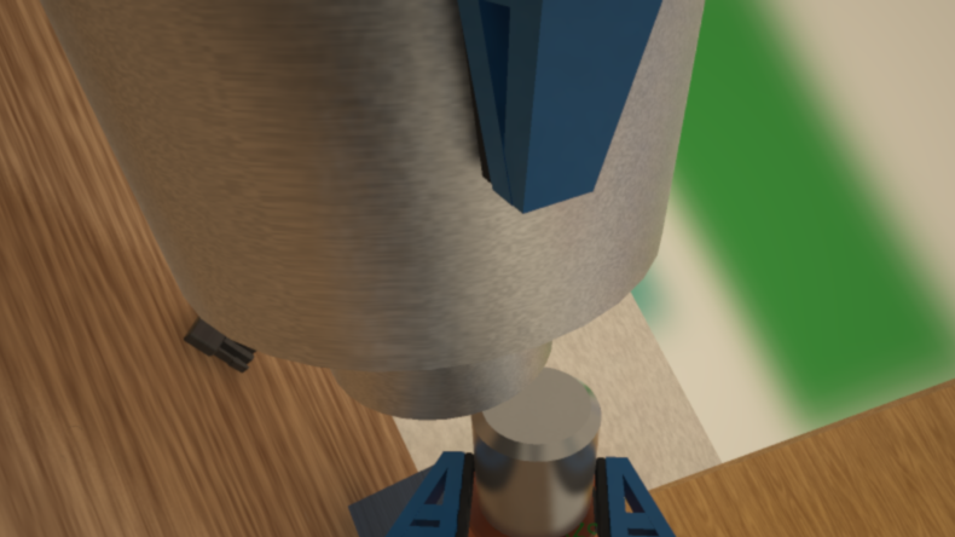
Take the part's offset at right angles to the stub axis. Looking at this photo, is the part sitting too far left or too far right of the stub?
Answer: It's sitting too far left.
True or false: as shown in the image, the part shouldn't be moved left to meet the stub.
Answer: True
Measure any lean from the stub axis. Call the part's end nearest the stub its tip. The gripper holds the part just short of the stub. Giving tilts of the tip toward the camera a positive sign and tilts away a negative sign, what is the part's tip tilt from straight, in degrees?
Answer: -3°
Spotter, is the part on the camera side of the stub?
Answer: Yes
